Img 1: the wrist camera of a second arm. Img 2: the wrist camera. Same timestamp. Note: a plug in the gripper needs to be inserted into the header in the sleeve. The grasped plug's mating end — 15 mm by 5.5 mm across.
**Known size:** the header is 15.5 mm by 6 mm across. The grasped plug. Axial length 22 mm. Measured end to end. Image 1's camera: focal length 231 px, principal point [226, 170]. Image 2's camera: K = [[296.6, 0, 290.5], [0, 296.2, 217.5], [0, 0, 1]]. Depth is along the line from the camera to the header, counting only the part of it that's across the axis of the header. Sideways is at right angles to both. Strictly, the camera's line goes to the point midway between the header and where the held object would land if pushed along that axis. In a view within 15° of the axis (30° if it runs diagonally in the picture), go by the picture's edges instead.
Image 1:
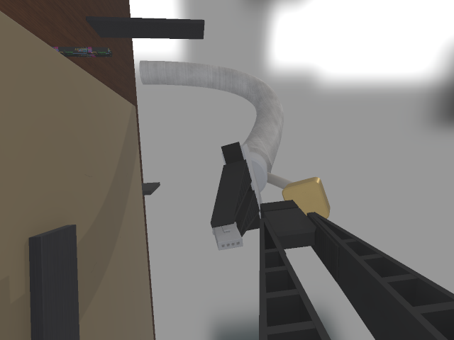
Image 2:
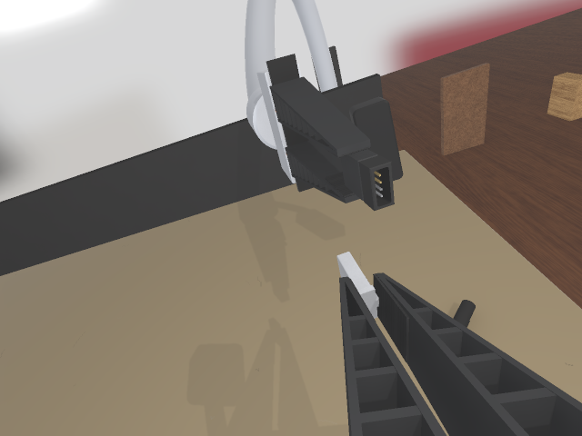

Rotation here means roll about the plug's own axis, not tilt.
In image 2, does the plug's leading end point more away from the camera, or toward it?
away

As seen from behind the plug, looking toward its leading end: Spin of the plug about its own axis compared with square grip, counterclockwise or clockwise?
counterclockwise

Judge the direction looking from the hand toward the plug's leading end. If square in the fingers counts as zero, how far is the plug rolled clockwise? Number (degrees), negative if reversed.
-11

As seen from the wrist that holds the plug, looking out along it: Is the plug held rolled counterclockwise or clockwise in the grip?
counterclockwise
